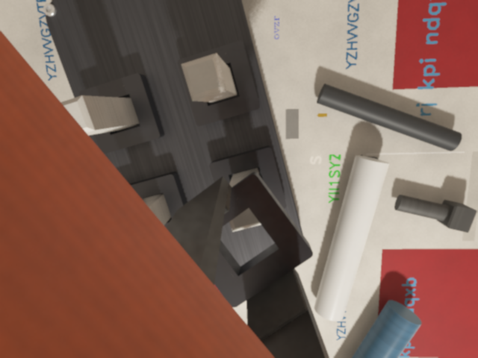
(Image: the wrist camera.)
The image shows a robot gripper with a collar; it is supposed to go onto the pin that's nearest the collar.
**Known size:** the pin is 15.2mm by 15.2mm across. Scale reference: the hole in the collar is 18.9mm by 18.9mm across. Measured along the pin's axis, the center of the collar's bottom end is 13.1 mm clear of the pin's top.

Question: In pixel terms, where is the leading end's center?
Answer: x=245, y=235
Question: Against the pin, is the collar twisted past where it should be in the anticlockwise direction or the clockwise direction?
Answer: anticlockwise
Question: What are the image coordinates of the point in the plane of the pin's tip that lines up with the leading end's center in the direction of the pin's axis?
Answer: x=246, y=223
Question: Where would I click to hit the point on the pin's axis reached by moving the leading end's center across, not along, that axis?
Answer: x=242, y=223
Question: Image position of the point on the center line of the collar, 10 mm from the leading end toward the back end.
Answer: x=243, y=242
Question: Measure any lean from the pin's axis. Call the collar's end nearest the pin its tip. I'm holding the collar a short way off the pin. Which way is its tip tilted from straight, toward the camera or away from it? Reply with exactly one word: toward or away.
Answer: away
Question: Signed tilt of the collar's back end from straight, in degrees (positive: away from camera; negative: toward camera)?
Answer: -6°
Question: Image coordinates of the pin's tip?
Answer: x=243, y=213
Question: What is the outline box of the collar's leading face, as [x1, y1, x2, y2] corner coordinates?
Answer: [180, 169, 311, 296]
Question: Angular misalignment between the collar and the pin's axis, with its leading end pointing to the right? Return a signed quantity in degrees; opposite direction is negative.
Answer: 2
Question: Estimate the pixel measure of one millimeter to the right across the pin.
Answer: 2.3
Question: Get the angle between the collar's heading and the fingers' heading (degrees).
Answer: 7°
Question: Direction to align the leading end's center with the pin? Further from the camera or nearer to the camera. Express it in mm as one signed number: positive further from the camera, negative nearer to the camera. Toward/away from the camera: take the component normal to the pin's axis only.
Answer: -4.5
